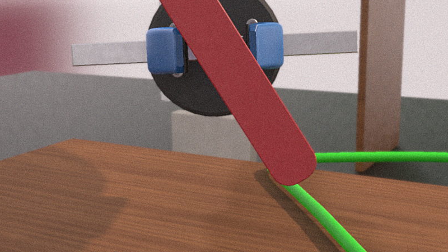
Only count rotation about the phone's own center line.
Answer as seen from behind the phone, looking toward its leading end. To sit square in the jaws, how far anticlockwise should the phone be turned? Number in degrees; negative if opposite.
30
